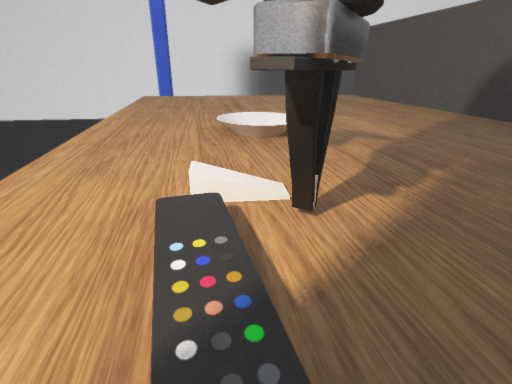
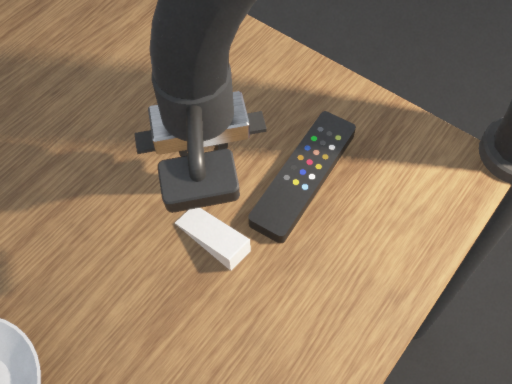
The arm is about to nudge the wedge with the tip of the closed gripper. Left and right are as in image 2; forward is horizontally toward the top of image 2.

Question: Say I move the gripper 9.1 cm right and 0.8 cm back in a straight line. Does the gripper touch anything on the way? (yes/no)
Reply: yes
